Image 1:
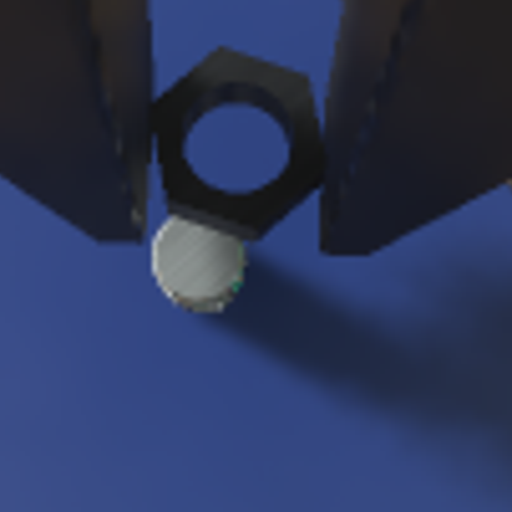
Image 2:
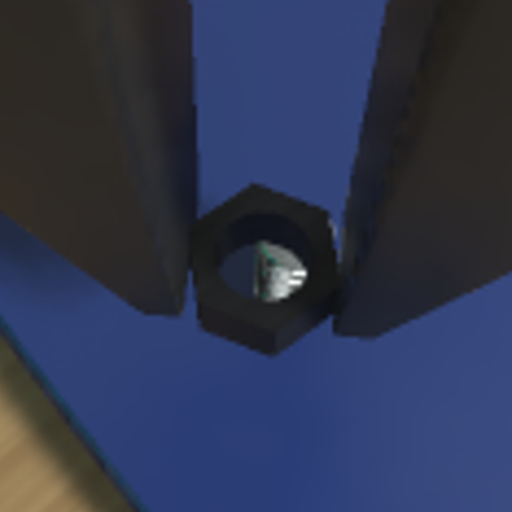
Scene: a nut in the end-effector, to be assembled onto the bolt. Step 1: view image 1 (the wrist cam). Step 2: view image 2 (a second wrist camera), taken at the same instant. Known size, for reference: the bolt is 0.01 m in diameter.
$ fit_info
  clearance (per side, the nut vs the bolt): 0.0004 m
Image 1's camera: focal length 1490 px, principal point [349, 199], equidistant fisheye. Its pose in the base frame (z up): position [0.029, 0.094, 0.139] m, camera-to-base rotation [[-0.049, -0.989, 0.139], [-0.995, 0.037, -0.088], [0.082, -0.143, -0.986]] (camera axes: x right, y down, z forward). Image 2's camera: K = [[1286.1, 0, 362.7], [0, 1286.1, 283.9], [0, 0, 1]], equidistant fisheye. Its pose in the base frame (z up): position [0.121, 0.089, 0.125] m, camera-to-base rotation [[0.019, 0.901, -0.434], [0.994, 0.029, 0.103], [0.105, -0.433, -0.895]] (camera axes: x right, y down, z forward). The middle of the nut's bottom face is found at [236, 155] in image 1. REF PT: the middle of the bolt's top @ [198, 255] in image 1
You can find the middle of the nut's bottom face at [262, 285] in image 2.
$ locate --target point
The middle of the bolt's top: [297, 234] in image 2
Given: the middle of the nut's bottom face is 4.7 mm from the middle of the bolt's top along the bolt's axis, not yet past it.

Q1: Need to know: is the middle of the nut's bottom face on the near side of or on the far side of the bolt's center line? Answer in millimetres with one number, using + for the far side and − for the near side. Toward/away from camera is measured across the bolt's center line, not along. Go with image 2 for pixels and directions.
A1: -9.8
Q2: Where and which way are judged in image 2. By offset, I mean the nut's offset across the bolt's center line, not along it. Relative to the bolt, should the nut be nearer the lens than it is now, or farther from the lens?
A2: Farther
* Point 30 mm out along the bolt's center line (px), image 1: [191, 217]
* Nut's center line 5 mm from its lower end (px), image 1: [237, 144]
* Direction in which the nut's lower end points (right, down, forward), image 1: [-0.09, 0.19, 0.98]
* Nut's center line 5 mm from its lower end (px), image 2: [263, 268]
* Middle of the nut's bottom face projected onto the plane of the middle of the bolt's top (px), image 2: [261, 302]
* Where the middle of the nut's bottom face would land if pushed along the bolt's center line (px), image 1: [236, 163]
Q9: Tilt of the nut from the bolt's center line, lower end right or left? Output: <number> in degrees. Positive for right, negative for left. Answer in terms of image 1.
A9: 0
